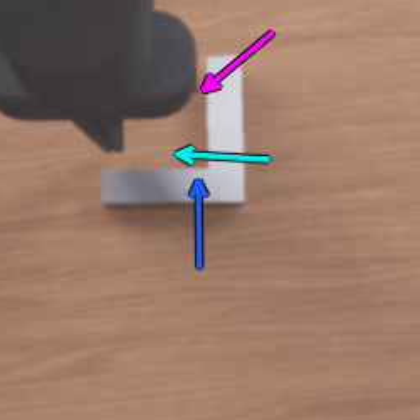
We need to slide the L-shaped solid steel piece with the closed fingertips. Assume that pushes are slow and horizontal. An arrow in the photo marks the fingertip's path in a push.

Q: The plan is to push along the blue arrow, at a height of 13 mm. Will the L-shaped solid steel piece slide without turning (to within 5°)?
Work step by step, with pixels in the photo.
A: The push goes from (199, 266) to (198, 181).
In the photo, it goes mostly up.
The center of mass is at (196, 155).
The push's line passes through the center of mass.
Pushing up, through the center of mass, slides it with almost no turn.
Answer: Yes.
